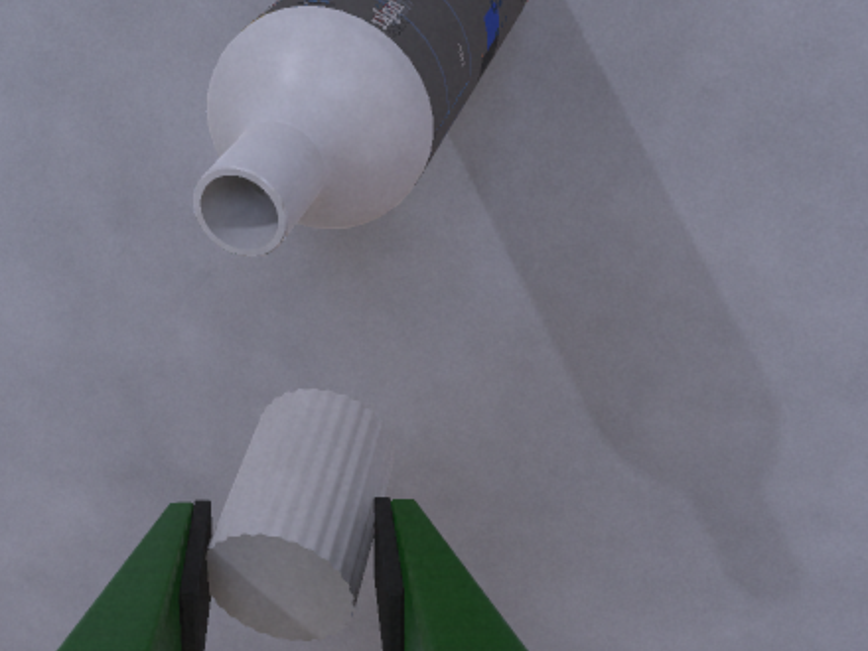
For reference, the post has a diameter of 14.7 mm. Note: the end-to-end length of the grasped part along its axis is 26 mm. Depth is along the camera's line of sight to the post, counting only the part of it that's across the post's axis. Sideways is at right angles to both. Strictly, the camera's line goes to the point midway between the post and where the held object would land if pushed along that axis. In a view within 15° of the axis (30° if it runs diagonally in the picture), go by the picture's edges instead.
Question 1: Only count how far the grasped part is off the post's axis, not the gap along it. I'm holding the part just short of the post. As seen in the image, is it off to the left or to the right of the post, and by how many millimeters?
To the right, 28.4 mm
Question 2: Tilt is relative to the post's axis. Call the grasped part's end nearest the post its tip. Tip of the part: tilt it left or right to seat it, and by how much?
Right by 7°
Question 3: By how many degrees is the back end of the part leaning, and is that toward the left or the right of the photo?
7°, toward the right.
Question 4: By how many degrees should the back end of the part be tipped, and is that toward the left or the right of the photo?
7°, toward the left.
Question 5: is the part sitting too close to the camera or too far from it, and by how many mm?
too far from the camera, 18.2 mm
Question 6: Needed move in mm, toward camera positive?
18.2 mm
